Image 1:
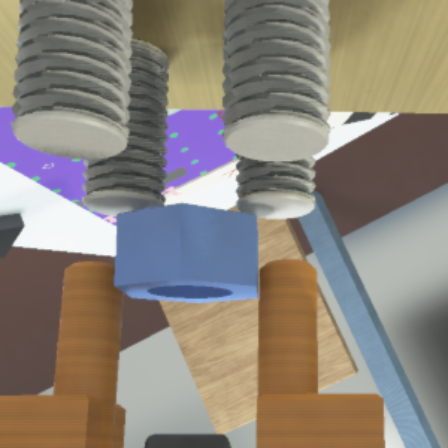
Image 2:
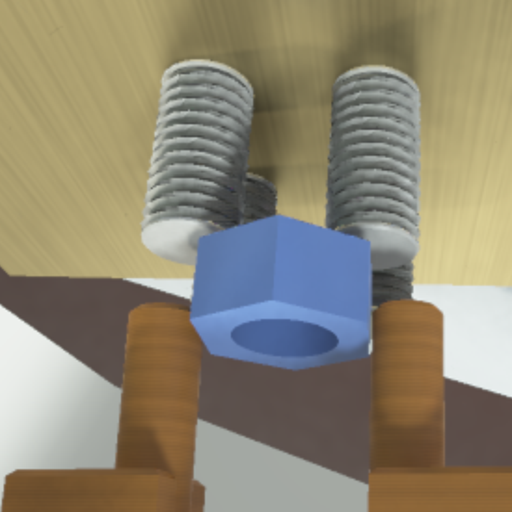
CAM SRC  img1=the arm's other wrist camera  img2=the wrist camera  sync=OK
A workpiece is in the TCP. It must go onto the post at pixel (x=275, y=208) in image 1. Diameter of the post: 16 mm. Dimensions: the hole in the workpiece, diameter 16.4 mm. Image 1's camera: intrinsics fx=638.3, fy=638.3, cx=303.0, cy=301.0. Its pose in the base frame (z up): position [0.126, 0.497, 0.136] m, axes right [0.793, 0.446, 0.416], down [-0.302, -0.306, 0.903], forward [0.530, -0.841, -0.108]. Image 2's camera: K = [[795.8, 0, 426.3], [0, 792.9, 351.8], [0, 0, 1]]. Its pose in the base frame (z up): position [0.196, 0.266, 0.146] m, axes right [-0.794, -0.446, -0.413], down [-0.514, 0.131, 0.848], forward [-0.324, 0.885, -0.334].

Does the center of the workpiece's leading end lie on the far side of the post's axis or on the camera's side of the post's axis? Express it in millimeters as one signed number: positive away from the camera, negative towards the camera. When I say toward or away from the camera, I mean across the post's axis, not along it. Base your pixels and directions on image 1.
2.4

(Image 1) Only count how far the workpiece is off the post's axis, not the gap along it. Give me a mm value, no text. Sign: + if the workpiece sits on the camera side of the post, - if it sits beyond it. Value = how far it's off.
-2.4

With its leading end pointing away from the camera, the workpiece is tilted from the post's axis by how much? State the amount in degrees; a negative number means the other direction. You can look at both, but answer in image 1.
0.0
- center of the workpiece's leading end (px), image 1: [192, 223]
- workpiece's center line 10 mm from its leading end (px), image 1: [191, 274]
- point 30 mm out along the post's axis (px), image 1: [275, 362]
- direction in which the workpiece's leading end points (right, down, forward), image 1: [-0.01, -0.99, 0.14]
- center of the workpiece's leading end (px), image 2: [290, 260]
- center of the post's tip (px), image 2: [190, 246]
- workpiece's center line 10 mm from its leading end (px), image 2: [286, 317]
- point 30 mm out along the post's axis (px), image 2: [169, 425]
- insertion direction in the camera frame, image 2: [0.00, -0.94, 0.35]
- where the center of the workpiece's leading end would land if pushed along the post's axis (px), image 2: [291, 244]
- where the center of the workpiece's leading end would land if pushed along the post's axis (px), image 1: [192, 210]
